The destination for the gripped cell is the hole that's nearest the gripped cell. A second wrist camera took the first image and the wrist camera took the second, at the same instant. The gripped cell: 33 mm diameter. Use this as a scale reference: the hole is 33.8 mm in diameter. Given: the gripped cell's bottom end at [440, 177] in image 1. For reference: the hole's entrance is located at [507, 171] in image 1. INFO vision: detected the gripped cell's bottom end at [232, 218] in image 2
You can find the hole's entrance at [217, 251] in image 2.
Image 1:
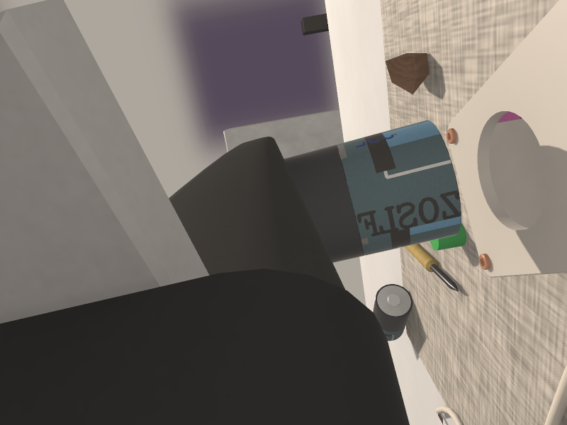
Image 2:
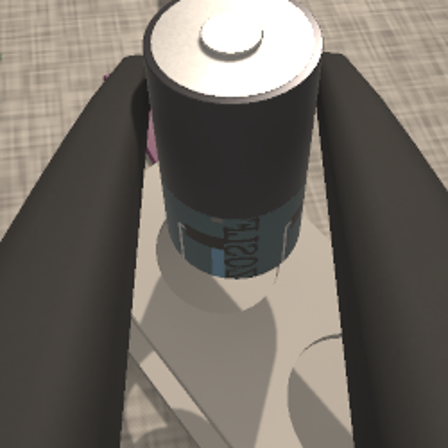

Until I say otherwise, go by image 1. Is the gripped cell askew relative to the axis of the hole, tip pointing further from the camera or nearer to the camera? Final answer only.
nearer
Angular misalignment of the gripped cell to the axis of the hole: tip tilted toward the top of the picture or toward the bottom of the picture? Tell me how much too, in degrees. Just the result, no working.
4° up
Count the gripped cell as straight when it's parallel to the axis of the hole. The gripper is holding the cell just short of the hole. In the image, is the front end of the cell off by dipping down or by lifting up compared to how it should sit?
up
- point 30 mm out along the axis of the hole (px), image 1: [402, 190]
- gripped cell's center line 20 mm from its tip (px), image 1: [370, 195]
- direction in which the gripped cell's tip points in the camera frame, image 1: [0.96, -0.24, -0.16]
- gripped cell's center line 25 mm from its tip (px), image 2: [232, 157]
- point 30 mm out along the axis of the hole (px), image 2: [232, 198]
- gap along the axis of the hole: 18.8 mm
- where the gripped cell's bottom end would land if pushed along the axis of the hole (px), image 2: [223, 249]
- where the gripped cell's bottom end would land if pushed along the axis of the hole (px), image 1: [507, 166]
